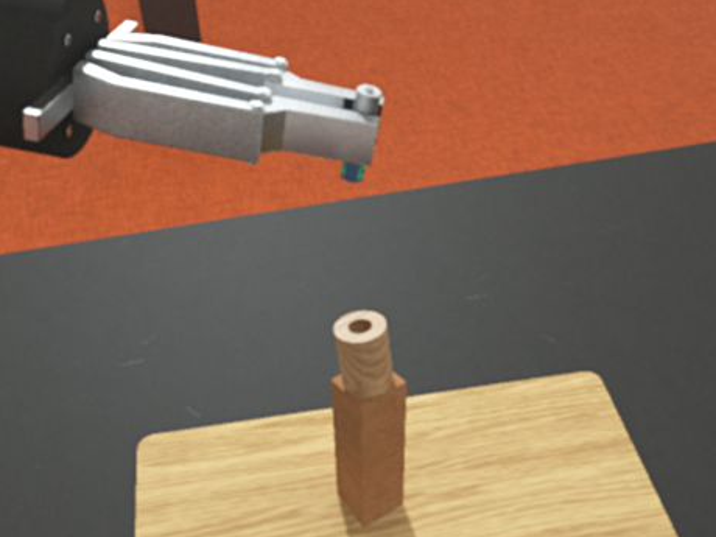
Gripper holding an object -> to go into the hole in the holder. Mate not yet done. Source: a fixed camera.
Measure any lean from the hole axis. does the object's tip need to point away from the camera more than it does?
no
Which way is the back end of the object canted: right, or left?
It's canted right.
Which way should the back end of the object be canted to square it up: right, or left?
It should be canted left.
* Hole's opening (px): (360, 326)
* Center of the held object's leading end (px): (351, 176)
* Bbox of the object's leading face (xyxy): [340, 170, 362, 183]
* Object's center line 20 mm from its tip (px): (359, 139)
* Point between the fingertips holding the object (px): (377, 131)
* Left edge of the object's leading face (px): (340, 175)
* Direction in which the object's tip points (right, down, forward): [-0.21, 0.76, 0.61]
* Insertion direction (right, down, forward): [0.08, 0.84, 0.54]
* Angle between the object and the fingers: 92 deg
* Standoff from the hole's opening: 83 mm
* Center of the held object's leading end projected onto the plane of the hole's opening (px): (372, 325)
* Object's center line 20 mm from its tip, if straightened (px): (346, 136)
